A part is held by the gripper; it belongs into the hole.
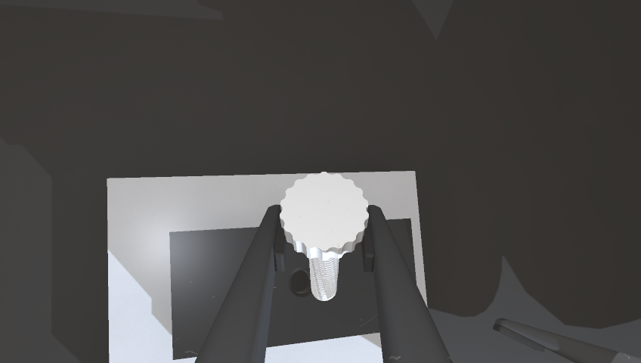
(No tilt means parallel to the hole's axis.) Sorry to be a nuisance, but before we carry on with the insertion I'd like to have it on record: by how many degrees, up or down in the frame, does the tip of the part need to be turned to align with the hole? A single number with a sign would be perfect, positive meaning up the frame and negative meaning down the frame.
+24°
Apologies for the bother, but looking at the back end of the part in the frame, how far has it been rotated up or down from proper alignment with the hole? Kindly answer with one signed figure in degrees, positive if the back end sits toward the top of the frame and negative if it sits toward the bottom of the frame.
+24°
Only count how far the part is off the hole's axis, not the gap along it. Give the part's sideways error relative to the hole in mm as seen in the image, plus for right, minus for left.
-1.6 mm
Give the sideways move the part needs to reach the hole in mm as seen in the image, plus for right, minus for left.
+1.6 mm
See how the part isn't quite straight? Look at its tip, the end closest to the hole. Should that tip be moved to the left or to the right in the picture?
Left
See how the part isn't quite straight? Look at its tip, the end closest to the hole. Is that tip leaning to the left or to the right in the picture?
Right
